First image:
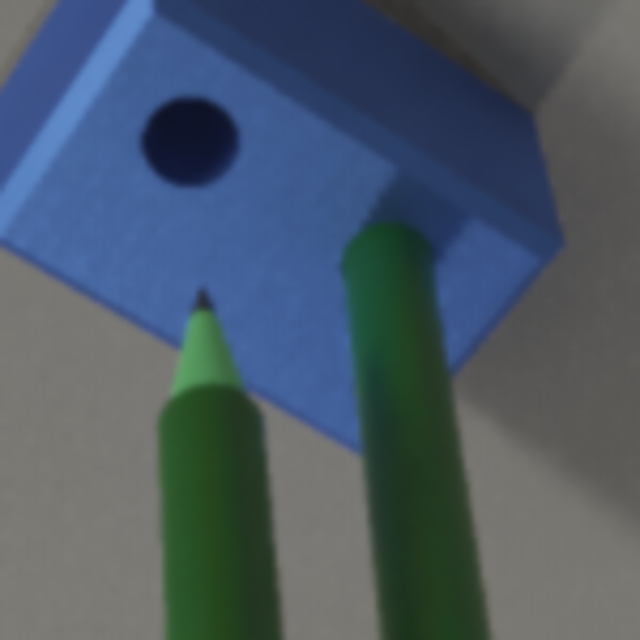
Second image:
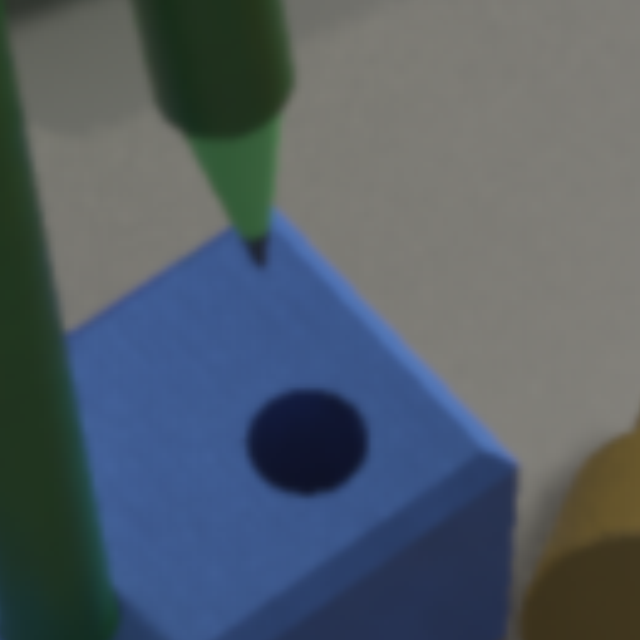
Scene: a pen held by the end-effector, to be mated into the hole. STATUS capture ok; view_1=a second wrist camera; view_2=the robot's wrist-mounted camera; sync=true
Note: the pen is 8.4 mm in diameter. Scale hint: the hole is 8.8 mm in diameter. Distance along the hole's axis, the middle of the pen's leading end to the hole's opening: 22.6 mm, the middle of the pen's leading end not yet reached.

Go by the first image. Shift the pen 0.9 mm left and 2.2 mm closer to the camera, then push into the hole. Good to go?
Not yet. Swing the pen's rear end 4 degrees closer to the camera, pivoting on its leading end. Then make that move, and guide it straight in.
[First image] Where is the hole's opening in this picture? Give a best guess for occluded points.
(190, 142)
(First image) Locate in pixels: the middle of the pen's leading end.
(202, 291)
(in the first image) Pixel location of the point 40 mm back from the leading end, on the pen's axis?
(222, 604)
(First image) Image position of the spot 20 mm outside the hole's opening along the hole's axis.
(191, 251)
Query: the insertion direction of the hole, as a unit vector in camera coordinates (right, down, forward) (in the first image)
[-0.02, -0.66, 0.75]
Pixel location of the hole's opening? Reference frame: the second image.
(307, 441)
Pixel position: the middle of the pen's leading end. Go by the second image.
(260, 263)
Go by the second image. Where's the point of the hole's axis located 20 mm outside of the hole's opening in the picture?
(299, 283)
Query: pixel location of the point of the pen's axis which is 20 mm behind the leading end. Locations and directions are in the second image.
(221, 69)
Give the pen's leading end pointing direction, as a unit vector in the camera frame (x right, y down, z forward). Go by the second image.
[0.12, 0.45, 0.89]
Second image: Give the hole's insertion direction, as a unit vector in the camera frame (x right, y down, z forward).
[0.05, 0.46, 0.89]
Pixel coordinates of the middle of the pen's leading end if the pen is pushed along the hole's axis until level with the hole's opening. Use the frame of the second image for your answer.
(273, 444)
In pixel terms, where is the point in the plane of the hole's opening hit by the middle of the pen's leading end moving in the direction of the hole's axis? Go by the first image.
(200, 165)
